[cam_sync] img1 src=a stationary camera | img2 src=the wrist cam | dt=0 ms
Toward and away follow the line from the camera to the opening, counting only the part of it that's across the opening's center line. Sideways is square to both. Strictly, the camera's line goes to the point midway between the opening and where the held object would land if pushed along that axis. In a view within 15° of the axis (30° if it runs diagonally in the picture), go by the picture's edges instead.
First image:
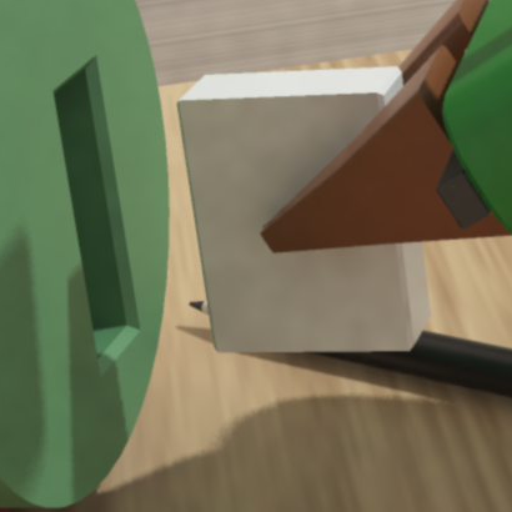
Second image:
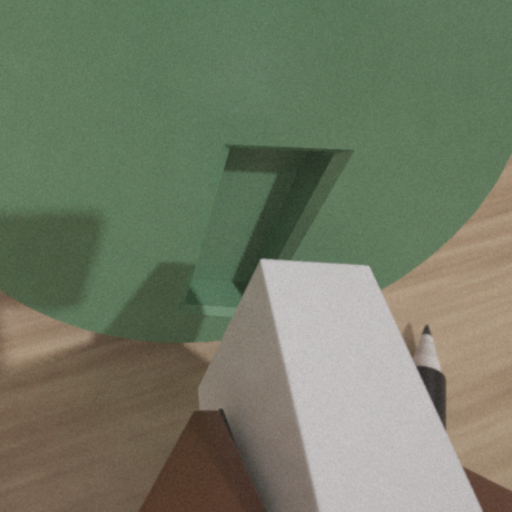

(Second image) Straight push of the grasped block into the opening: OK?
Yes. It's lined up and straight, so push it straight in.
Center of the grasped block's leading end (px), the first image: (206, 214)
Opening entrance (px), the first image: (98, 215)
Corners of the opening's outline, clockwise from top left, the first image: (58, 97), (94, 67), (135, 325), (102, 364)
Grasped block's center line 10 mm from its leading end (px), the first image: (254, 212)
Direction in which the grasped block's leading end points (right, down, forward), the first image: [-0.96, 0.03, 0.28]
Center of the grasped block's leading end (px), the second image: (260, 338)
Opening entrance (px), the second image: (243, 251)
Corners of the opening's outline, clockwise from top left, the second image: (231, 153), (338, 158), (251, 314), (184, 310)
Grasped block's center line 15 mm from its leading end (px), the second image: (276, 415)
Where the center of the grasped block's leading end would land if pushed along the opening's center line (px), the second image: (243, 252)
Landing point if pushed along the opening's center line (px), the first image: (98, 216)
